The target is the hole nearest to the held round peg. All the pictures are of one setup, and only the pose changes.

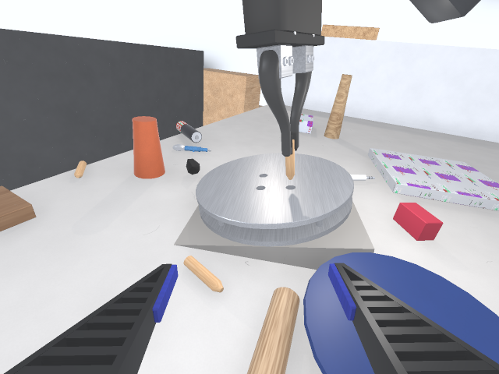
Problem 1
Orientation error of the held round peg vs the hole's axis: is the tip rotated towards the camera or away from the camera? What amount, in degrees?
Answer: 0°
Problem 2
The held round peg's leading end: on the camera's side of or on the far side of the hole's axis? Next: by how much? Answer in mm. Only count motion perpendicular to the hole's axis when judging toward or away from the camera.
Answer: 0.0 mm
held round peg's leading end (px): [290, 179]
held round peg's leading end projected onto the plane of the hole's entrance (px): [290, 187]
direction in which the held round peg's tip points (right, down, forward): [0.09, 0.90, 0.43]

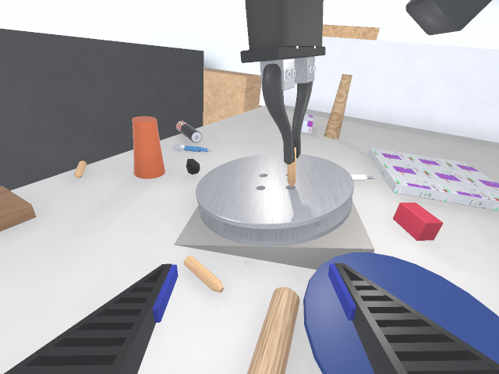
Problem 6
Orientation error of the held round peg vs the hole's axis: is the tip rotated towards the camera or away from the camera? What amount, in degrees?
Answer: towards, 3°
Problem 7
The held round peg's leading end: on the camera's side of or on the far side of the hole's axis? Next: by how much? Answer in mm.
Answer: far side, 1.1 mm
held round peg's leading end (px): [291, 186]
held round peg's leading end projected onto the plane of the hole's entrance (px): [291, 186]
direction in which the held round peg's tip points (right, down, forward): [0.07, 0.92, 0.39]

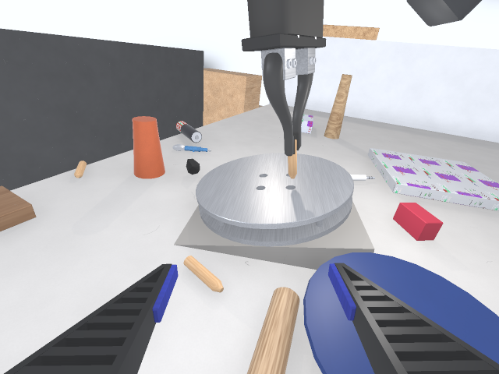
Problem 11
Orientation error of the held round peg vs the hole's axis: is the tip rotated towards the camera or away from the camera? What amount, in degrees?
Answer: 0°
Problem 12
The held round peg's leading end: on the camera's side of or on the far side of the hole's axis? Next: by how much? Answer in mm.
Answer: far side, 4.6 mm
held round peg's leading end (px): [292, 178]
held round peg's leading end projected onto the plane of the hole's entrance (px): [292, 184]
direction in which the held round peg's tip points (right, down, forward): [0.09, 0.90, 0.43]

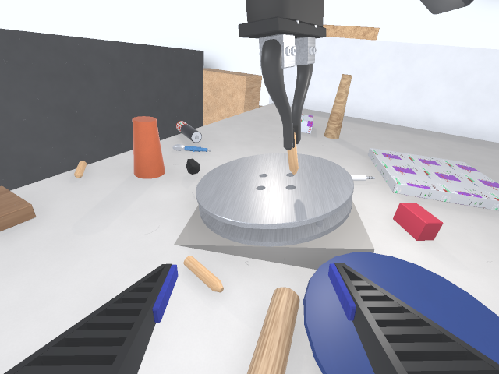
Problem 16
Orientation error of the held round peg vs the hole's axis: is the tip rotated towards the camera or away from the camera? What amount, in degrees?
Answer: towards, 3°
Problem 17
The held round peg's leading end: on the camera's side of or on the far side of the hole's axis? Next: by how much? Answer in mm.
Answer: camera's side, 0.7 mm
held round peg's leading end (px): [294, 173]
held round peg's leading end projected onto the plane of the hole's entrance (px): [294, 187]
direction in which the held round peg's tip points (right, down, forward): [0.16, 0.92, 0.36]

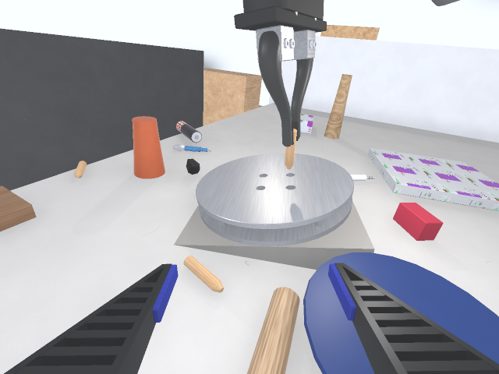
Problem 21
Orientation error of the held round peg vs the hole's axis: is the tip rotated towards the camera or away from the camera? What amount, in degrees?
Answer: away, 9°
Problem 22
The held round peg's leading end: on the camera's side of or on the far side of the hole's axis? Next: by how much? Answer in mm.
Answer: far side, 0.8 mm
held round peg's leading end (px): [288, 168]
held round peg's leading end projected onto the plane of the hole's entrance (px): [289, 187]
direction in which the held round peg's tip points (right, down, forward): [0.02, 0.82, 0.57]

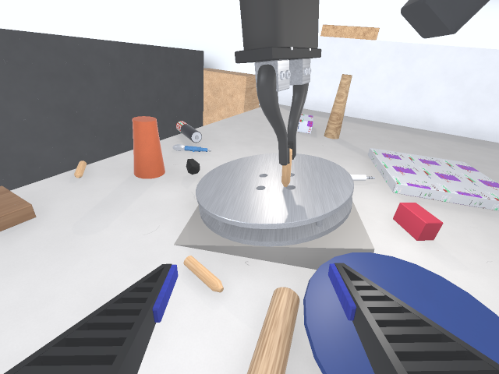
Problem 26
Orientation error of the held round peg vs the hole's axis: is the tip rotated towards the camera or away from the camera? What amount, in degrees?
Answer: away, 3°
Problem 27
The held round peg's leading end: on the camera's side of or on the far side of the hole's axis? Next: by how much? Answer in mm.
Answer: far side, 2.1 mm
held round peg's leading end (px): [285, 186]
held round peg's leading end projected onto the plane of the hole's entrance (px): [285, 186]
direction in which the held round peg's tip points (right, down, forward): [0.01, 0.87, 0.49]

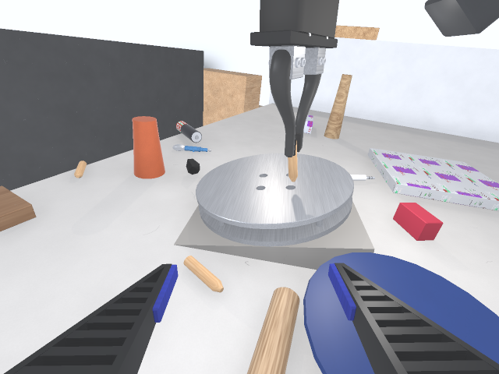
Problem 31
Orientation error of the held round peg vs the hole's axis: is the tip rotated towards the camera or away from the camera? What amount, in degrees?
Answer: towards, 5°
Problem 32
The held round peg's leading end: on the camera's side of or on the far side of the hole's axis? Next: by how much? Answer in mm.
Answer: camera's side, 2.5 mm
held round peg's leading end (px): [293, 181]
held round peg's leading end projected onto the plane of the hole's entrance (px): [293, 188]
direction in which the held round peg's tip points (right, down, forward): [0.09, 0.93, 0.34]
